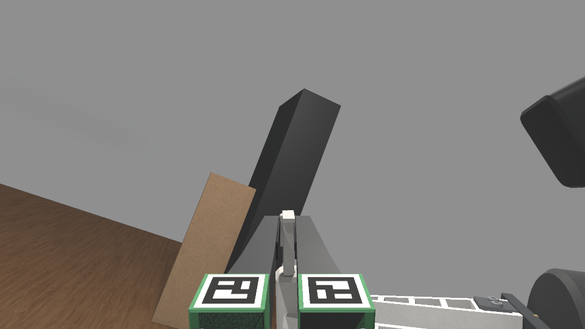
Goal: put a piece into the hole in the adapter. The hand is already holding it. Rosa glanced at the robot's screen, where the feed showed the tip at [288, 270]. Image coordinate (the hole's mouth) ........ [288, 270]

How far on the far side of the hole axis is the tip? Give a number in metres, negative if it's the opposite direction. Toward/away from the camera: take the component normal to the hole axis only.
-0.006

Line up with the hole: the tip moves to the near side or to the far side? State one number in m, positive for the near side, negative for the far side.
-0.006

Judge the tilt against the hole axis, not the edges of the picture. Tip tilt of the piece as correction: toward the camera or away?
As correction, the tip should be tilted 14° toward the camera.

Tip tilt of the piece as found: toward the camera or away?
As found, the tip is tilted 14° away from the camera.

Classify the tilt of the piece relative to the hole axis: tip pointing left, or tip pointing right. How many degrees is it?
1° left
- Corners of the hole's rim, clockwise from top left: [283, 268], [293, 267], [295, 272], [283, 273]
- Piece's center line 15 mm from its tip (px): [288, 241]
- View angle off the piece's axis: 62°
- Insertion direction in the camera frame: [0.02, 1.00, -0.06]
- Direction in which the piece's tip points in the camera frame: [0.00, 0.98, 0.19]
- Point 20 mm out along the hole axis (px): [288, 230]
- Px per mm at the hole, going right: 2.0
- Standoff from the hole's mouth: 0.001 m
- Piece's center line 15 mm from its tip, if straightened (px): [287, 239]
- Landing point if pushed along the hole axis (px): [288, 273]
